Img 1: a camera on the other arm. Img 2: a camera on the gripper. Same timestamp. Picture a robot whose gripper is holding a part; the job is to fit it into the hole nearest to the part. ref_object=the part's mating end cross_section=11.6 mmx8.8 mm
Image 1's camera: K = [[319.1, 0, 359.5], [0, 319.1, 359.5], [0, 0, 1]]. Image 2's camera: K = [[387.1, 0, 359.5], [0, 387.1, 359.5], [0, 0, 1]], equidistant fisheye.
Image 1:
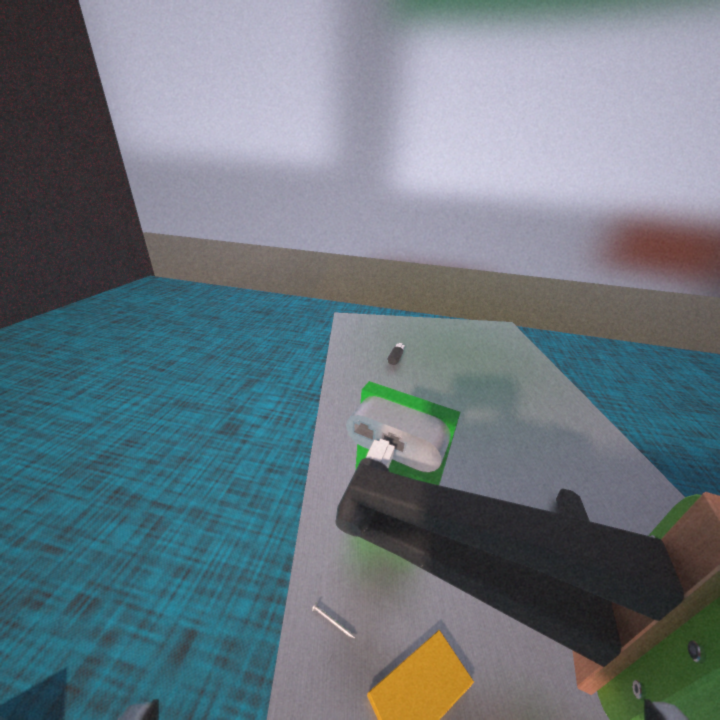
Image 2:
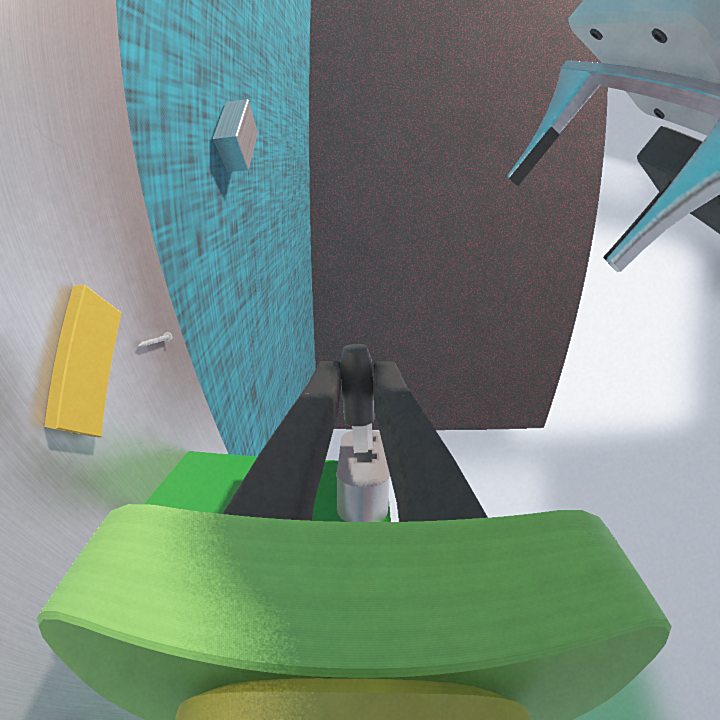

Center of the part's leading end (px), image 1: x=384, y=446
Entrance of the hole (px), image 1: x=393, y=443
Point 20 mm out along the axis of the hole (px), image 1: x=378, y=469
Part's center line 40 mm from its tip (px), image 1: x=355, y=510
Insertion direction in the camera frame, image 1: [0.45, -0.44, 0.78]
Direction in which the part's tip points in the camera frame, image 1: [0.38, -0.52, 0.77]
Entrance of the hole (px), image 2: x=364, y=456
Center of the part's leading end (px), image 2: x=361, y=446
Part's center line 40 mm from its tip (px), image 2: x=356, y=367
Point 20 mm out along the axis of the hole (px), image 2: x=365, y=417
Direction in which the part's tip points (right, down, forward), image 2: [0.05, 0.94, 0.33]
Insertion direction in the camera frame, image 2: [-0.02, 0.97, 0.25]
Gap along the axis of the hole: 3 mm
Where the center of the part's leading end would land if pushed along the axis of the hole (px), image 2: x=360, y=452
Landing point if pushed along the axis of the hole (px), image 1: x=386, y=443
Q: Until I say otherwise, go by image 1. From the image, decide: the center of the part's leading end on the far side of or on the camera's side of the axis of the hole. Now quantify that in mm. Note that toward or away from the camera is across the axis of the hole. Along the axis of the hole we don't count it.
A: Far side, 3 mm
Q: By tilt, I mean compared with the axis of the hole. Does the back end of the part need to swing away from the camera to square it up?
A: No
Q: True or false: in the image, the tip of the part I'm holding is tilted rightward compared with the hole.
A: False
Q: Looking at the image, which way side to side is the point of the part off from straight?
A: Left
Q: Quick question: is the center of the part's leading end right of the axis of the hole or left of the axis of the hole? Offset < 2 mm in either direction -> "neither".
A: Left
